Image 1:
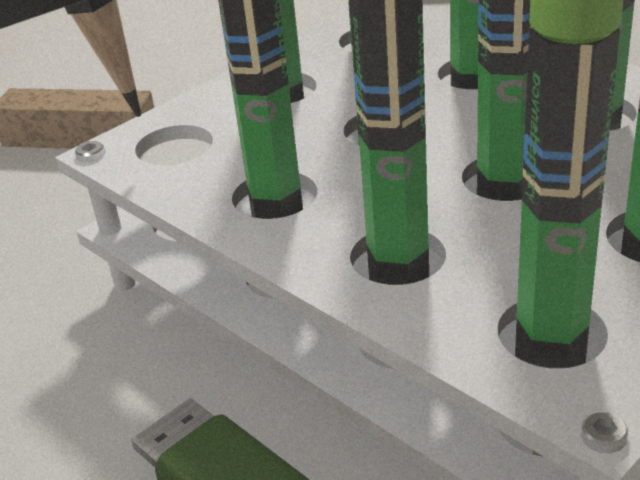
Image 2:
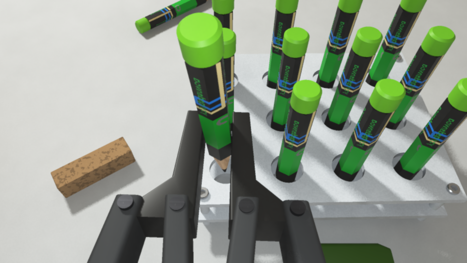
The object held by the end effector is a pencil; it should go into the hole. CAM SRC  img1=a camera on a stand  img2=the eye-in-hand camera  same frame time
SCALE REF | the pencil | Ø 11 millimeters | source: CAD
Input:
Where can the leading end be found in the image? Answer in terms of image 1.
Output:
[138, 115]

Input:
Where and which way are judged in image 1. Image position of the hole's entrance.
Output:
[173, 144]

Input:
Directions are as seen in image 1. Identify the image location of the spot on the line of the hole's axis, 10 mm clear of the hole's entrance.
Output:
[165, 102]

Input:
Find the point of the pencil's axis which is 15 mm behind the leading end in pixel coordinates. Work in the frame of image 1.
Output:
[112, 51]

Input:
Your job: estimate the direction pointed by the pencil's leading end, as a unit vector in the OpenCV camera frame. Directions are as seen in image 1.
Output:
[0.22, 0.74, 0.63]

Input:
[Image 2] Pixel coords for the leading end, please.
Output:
[224, 171]

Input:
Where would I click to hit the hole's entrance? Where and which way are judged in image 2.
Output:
[225, 169]

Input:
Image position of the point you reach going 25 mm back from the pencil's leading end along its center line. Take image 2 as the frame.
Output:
[220, 149]

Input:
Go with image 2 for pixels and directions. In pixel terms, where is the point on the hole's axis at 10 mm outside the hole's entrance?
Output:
[225, 159]

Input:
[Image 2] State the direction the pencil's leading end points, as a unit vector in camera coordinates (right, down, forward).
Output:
[0.04, 0.46, 0.89]

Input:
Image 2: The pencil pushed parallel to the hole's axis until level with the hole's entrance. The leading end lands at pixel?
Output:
[225, 180]

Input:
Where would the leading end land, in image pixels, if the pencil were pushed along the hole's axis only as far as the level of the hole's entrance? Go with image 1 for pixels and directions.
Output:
[148, 157]

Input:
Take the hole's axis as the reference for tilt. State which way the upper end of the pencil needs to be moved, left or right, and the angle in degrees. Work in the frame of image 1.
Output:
Right, 9 degrees

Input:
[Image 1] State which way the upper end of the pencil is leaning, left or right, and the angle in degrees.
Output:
Left, 9 degrees

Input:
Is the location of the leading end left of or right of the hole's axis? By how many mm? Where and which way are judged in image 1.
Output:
5.8 mm left

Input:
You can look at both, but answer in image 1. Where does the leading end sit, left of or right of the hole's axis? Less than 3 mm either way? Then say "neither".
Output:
left

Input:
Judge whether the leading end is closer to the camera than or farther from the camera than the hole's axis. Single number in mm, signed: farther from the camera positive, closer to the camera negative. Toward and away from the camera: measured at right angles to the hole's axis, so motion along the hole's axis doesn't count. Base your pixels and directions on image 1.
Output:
-3.2

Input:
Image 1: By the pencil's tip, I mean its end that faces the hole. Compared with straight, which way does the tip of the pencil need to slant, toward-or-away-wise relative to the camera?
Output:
Toward the camera

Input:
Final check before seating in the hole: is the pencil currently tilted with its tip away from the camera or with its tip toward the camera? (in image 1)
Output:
It is tilted with its tip 2° away from the camera.

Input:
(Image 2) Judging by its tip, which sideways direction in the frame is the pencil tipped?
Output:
Right
